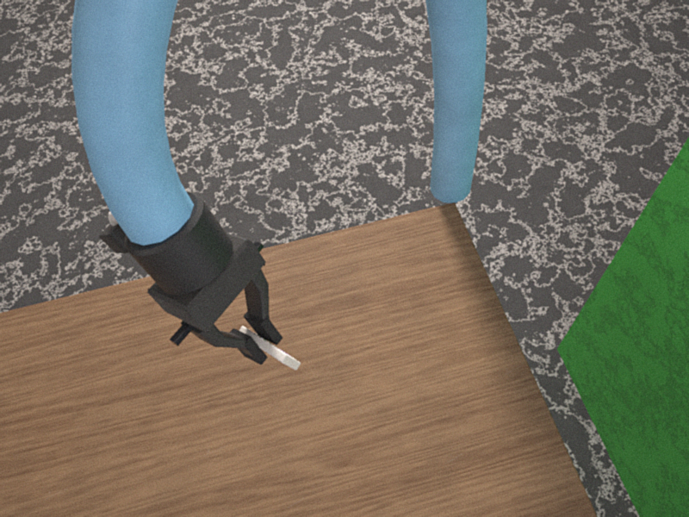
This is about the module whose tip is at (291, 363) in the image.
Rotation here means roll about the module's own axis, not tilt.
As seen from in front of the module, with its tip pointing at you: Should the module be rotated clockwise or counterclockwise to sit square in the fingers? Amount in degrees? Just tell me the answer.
clockwise, 15°
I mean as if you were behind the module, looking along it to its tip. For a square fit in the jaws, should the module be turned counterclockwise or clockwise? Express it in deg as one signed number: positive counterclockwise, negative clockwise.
15
